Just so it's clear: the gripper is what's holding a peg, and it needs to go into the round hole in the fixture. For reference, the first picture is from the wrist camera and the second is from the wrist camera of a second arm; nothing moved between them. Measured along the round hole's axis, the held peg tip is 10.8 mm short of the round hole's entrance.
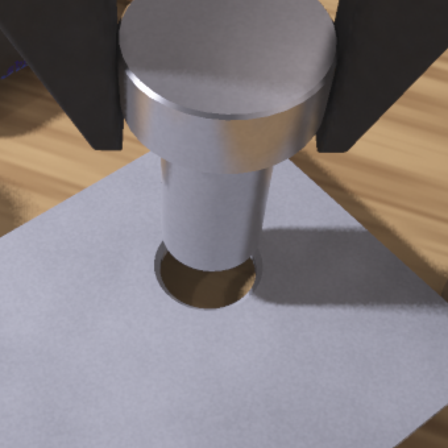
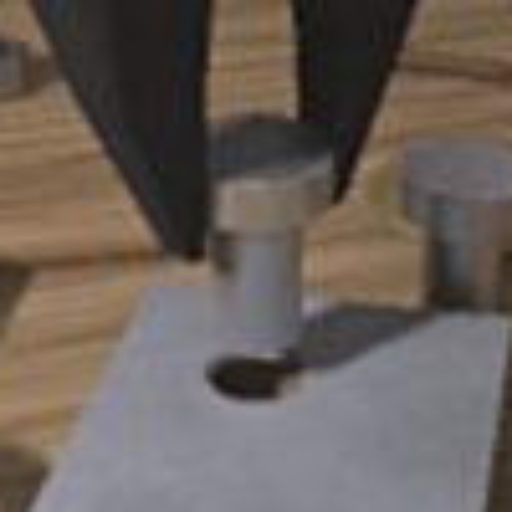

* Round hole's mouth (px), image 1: [208, 264]
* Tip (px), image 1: [211, 230]
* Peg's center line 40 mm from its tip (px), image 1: [226, 46]
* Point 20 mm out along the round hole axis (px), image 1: [214, 197]
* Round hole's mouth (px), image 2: [257, 372]
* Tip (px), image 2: [256, 329]
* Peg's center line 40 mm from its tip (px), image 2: [255, 155]
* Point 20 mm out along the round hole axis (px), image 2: [257, 291]
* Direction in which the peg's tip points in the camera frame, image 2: [0.05, 0.88, 0.48]
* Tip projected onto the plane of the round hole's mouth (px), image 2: [257, 372]
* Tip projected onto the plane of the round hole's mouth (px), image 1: [208, 264]
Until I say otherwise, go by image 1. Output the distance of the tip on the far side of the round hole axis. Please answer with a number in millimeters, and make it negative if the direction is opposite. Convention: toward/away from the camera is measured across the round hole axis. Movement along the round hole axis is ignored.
0.1
